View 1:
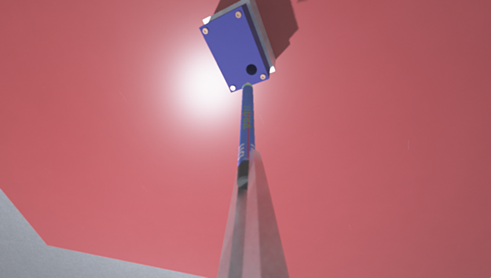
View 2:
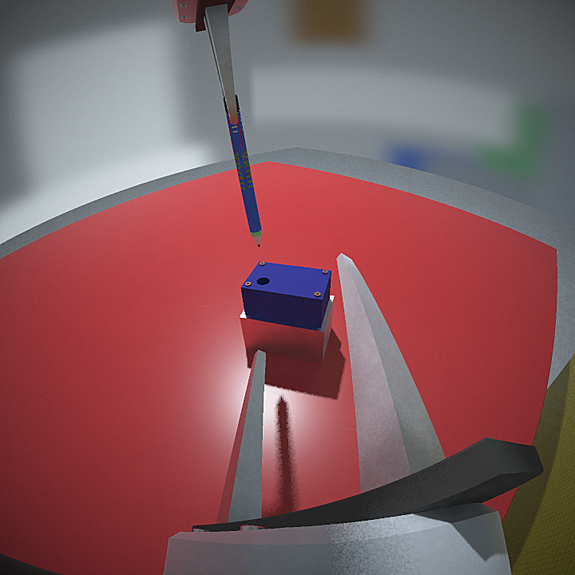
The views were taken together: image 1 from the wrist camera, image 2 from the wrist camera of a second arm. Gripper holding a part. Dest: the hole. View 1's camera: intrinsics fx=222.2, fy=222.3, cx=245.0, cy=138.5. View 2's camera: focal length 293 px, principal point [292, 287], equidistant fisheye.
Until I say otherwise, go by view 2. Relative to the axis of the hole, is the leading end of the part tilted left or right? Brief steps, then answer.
Leading end at [259, 246]
50 mm back along its center line: [248, 195]
If it were straight, that would be at [254, 193]
The difference has a component of 6.0 px left
At about 1.22 px/mm, that's 6.0 / 1.22 = 4.9 mm
Its tail end leans asin(4.9 / 50) = 6° that way, so its leading end points right
Answer: right
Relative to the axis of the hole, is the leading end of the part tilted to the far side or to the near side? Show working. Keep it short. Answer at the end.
If it were straight, the part would be seen about 63° from end-on
It's seen about 59° from end-on
Its tail end leans 63 - 59 = 4° to the near side, so its leading end points to the far side
Answer: far side
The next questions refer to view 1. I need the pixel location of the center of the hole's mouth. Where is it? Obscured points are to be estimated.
[251, 69]
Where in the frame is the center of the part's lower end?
[247, 82]
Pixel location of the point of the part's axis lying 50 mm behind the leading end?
[247, 106]
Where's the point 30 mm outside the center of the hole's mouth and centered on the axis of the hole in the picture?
[248, 79]
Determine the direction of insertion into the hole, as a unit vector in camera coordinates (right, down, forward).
[0.14, -0.58, 0.80]
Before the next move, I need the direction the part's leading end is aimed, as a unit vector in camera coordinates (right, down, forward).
[0.01, -0.60, 0.80]
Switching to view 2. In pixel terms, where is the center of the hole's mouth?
[263, 281]
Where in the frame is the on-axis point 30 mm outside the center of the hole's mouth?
[260, 254]
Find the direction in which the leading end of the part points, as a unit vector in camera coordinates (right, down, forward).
[0.11, 0.76, 0.64]
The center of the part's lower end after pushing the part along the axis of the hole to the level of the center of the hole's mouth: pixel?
[262, 281]
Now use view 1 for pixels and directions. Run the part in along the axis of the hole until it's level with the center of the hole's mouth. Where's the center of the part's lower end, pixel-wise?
[252, 70]
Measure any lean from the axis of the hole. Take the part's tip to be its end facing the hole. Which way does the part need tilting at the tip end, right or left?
Right
